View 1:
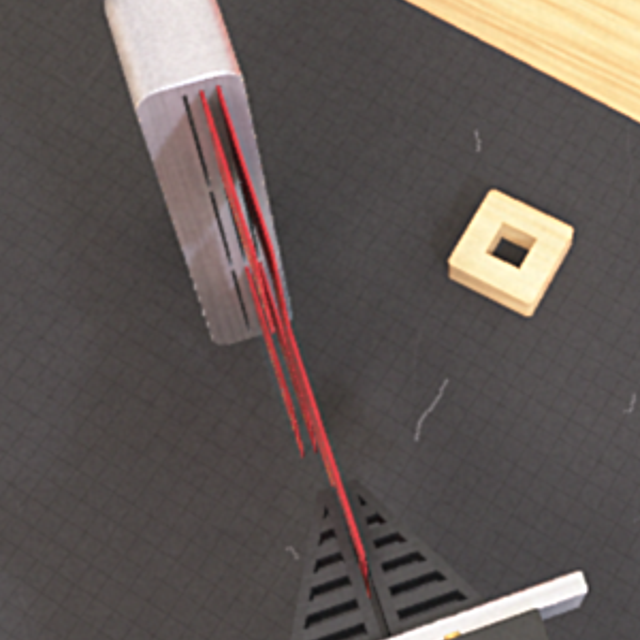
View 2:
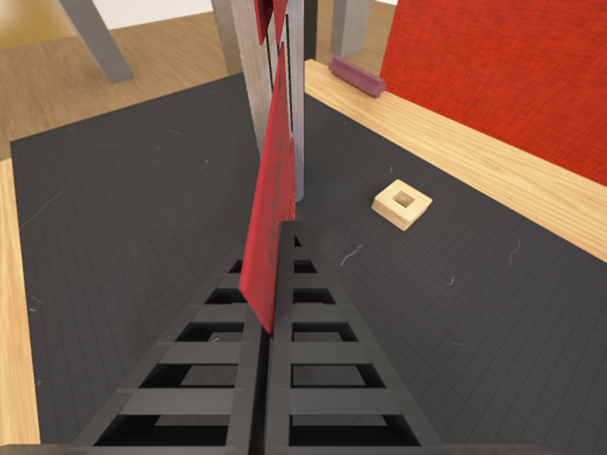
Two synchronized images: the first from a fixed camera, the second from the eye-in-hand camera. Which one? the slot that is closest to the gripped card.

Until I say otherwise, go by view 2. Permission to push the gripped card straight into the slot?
Yes. It's lined up and straight, so slide it straight in.
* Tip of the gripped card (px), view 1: (280, 314)
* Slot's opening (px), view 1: (250, 222)
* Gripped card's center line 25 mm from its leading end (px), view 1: (304, 387)
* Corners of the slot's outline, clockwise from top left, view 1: (239, 185), (243, 183), (260, 255), (256, 256)
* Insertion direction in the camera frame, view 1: [-0.34, -0.84, 0.42]
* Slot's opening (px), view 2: (289, 84)
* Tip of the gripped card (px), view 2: (287, 118)
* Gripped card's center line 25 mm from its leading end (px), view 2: (284, 155)
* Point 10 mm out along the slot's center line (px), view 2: (289, 93)
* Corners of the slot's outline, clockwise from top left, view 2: (285, 17), (288, 17), (293, 131), (291, 131)
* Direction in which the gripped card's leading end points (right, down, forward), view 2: [0.00, -0.81, 0.58]
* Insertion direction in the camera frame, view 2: [0.00, -0.81, 0.58]
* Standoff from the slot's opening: 34 mm
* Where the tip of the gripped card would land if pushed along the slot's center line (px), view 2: (290, 84)
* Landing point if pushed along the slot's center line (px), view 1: (250, 221)
